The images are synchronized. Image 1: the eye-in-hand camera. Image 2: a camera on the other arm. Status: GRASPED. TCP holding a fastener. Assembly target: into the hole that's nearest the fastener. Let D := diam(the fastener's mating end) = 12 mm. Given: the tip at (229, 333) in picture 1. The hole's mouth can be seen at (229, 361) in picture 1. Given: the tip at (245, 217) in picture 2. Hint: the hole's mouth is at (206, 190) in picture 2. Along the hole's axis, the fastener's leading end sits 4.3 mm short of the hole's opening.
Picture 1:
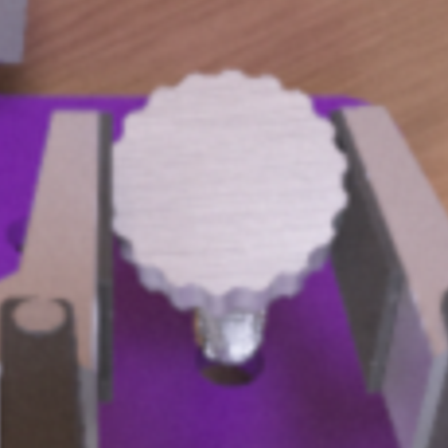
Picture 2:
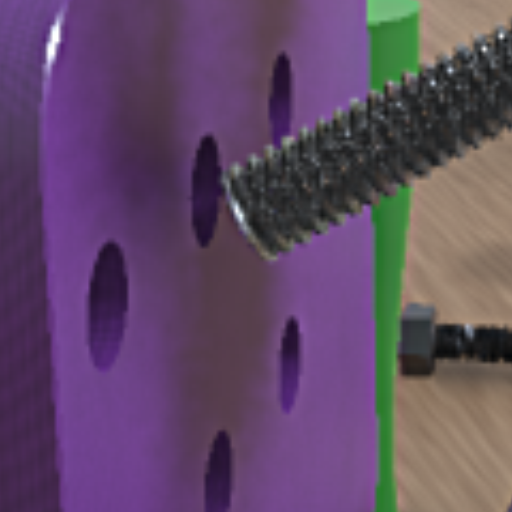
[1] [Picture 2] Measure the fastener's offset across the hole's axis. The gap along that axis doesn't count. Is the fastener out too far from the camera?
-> Yes
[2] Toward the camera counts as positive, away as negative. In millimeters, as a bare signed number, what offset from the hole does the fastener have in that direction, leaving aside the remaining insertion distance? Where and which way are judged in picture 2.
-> -1.1
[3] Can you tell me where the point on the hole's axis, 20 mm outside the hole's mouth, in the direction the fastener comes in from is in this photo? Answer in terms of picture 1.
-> (241, 284)
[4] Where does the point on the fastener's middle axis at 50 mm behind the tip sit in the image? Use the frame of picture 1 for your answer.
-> (227, 247)
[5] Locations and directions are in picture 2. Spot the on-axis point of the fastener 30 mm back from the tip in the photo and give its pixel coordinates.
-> (479, 90)
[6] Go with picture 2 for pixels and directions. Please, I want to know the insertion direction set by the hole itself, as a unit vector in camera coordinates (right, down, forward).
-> [-0.97, -0.03, 0.24]
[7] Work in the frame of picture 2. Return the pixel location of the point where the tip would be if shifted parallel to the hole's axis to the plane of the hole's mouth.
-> (207, 215)
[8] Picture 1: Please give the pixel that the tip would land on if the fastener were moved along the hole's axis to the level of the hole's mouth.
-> (227, 349)
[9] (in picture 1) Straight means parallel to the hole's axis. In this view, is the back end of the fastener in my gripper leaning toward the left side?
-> Yes
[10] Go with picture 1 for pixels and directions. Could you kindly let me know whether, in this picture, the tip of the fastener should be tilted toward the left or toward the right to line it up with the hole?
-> The tip should be tilted toward the left.
